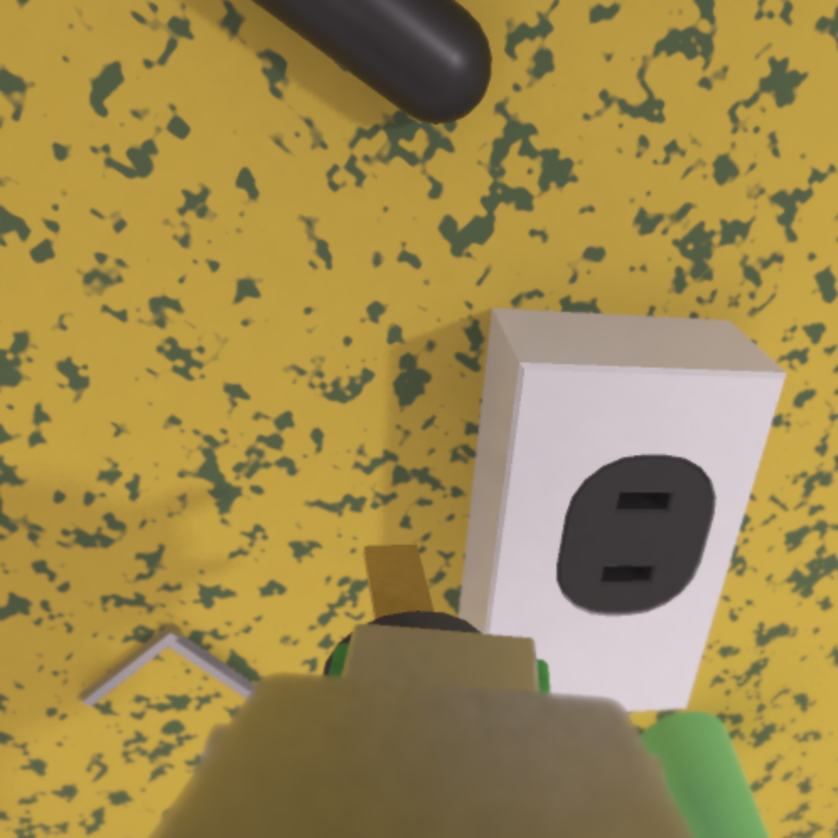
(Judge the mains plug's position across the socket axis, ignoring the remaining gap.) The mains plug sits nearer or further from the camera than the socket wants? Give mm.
Nearer, 15 mm.
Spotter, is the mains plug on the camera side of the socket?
Yes
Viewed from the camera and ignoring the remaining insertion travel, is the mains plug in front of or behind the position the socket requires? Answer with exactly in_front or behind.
in_front
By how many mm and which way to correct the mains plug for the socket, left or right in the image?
34 mm right
